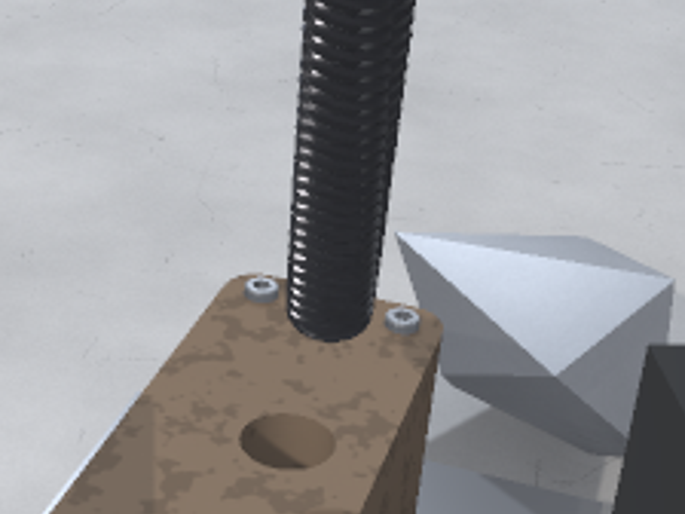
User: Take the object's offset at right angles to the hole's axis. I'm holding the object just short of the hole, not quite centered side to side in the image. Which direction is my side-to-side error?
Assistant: Rightward.
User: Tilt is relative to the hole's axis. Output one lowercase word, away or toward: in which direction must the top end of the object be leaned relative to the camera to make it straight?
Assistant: away
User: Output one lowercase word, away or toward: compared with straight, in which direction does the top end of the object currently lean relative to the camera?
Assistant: toward
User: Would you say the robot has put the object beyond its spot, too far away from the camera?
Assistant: Yes
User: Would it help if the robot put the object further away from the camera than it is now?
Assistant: No
